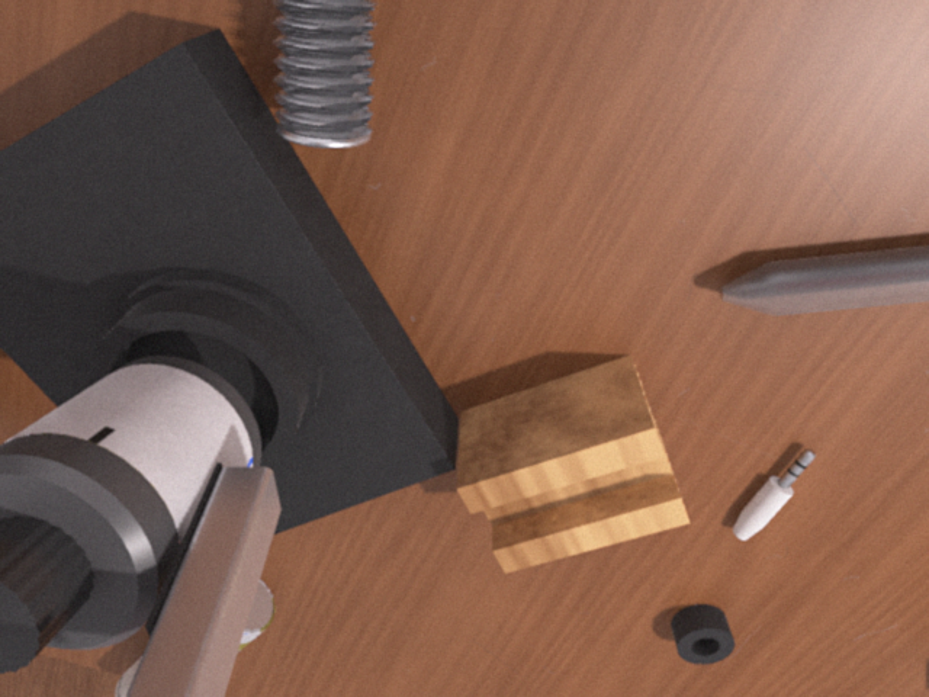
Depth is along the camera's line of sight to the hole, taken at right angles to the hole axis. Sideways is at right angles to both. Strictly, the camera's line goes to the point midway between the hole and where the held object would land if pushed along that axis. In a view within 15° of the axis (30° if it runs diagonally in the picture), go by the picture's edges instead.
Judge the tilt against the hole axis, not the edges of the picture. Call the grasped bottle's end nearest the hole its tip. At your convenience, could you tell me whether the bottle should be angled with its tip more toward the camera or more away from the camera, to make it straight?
Toward
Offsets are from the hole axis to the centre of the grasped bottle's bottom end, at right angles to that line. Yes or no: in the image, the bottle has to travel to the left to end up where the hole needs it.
Yes
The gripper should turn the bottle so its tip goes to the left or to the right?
So the tip goes to the left.
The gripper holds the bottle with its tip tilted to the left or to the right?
The tip is tilted to the right.
